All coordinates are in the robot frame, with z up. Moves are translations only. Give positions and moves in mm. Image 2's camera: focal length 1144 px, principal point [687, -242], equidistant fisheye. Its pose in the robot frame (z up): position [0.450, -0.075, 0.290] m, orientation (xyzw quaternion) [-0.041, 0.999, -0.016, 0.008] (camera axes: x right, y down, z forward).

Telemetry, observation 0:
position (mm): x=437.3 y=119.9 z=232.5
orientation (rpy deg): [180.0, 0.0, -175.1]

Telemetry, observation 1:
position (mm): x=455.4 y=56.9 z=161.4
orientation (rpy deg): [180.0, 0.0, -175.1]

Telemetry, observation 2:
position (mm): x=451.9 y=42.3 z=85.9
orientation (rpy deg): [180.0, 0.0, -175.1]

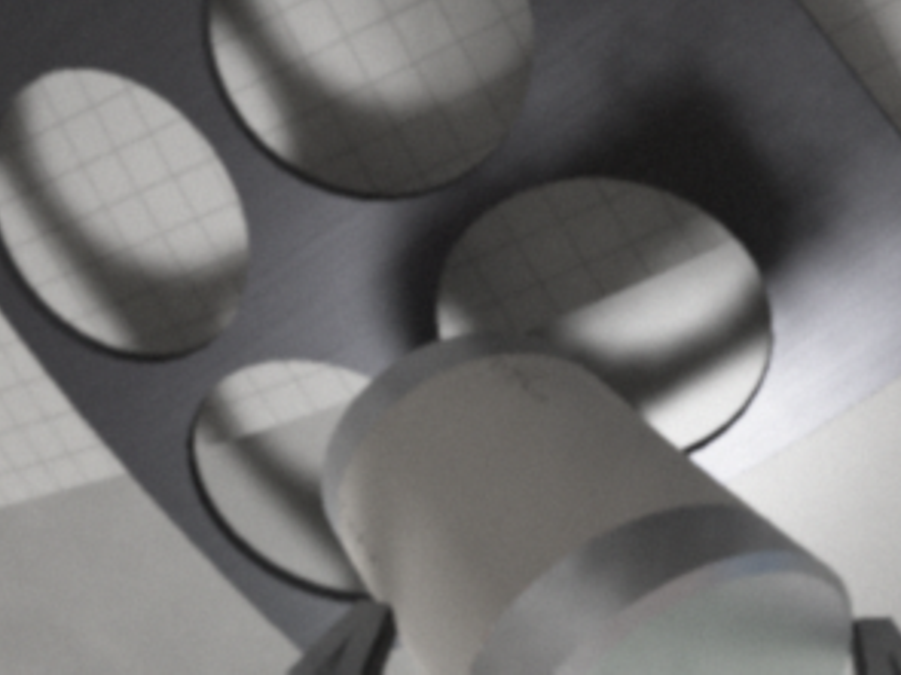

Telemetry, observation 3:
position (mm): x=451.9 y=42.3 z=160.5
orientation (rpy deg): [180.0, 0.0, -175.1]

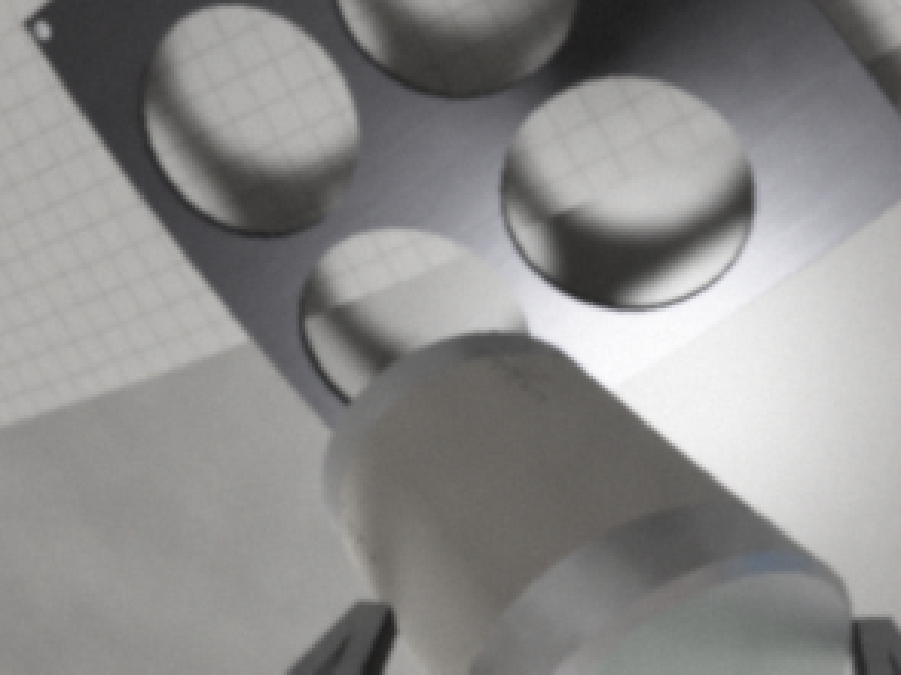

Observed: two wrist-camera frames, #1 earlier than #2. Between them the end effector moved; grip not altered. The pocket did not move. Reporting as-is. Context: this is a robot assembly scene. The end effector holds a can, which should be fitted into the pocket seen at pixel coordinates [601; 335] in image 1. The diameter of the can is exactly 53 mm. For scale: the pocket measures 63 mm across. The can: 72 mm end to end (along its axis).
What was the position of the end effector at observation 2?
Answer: x=451.9 y=42.3 z=85.9
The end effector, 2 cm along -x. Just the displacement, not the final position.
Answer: x=-20.0 y=0.0 z=0.0
